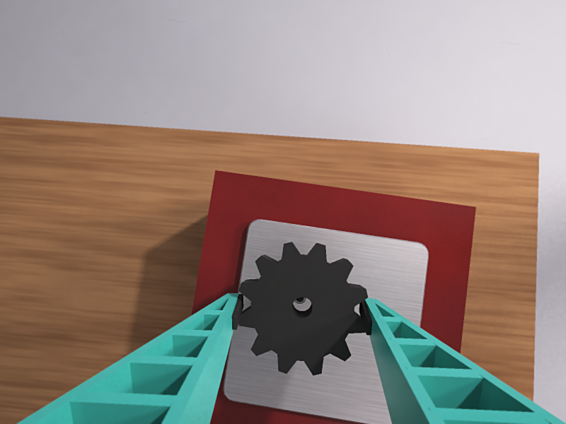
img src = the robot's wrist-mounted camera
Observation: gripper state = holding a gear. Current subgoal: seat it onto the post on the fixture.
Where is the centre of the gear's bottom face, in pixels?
[302, 301]
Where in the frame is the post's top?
[299, 297]
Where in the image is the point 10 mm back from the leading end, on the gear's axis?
[302, 305]
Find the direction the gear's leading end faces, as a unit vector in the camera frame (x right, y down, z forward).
[0.05, 0.09, 0.99]
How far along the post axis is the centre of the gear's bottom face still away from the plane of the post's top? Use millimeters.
Hard to tell when looking along the axis: roughly 8 to 26 mm. A side view would settle it.
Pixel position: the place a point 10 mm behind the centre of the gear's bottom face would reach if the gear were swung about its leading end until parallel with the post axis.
[302, 305]
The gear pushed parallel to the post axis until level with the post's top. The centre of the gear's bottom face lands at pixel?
[301, 297]
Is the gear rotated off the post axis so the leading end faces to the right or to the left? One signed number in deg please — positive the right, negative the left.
1
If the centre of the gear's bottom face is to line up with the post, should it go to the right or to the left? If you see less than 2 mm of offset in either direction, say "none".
none
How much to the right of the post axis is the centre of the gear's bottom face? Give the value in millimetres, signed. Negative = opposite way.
1
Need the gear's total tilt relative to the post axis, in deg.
1
